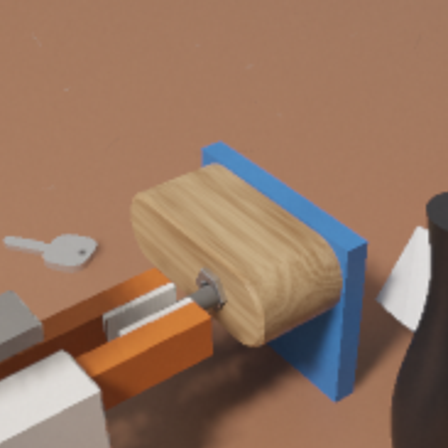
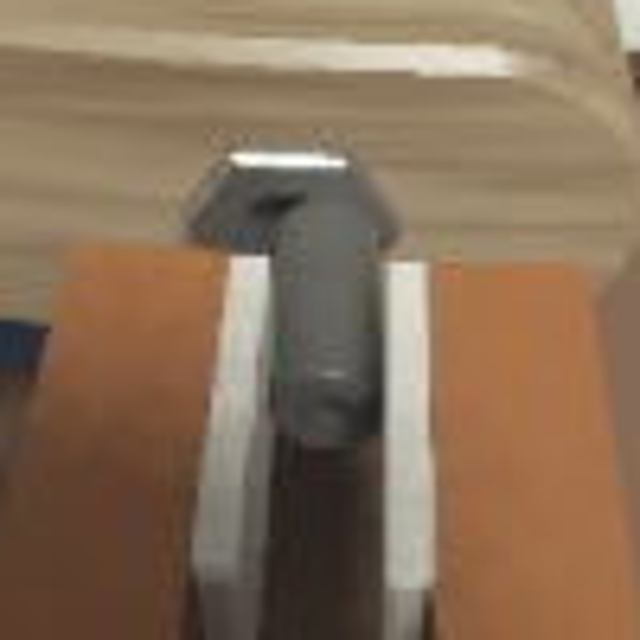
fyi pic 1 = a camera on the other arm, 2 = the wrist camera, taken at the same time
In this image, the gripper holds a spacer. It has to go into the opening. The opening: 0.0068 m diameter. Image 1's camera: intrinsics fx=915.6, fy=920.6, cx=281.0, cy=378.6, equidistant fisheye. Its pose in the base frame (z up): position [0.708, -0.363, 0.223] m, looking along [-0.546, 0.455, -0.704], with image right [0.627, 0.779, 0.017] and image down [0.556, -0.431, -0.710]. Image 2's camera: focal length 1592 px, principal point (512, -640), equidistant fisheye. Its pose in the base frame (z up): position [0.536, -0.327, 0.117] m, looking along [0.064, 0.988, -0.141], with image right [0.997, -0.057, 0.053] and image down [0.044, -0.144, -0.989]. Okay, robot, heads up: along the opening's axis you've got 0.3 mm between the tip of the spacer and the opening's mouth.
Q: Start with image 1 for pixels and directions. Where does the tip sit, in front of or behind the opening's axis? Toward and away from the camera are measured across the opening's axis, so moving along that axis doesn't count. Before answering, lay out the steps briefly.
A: Image 1: tip at (211, 295), opening at (207, 291)
Image 2: tip at (325, 238), opening at (289, 233)
Let g be the gap along the axis, d the offset away from image 1's camera, and s the offset downward in image 1
s ≈ 1.6 mm
In image 1 it looks -0.4 mm out along the axis: 0.9 g + 0.43 d = -0.4
In image 2 it looks 2.3 mm across the axis (right is positive): -0.65 d + 0.76 s = 2.3
Solving: g = 0.4 mm, d = -1.7 mm
Answer: In front
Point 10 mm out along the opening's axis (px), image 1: (180, 304)
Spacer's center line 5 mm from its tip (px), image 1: (198, 302)
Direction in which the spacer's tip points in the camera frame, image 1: [0.75, -0.46, 0.48]
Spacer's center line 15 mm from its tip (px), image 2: (328, 399)
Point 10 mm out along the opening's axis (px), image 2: (279, 336)
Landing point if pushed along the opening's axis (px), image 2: (325, 235)
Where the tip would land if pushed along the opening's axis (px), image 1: (212, 295)
